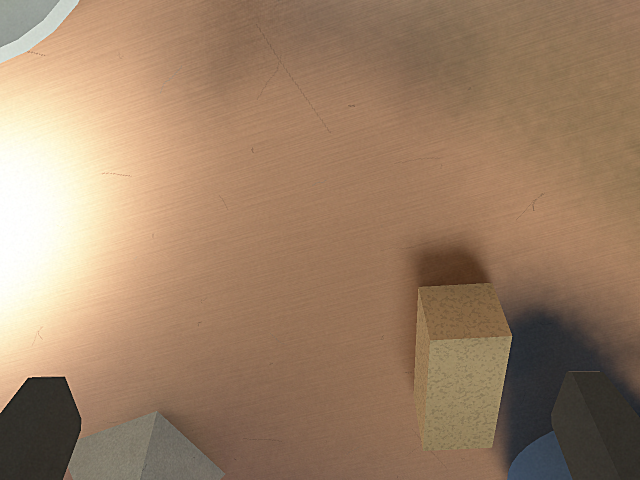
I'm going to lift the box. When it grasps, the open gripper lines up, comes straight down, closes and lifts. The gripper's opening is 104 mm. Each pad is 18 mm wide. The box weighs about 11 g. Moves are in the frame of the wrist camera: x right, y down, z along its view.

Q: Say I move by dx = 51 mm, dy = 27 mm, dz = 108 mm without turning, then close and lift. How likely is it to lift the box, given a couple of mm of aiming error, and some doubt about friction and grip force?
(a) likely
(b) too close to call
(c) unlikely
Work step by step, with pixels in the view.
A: Open fingertips: (316, 394) and (578, 391)
Their height above the table: 9 mm
Way in: clear.
The fingers overlap it by 18 mm from their tips.
Width at the pads: 26 mm
Once gripped, the pads press on it head-on.
Weight: about 11 g
Center of mass: (456, 369), 19 mm horizontally from the middle of where it's gripped
The pads can hold that.
Answer: a
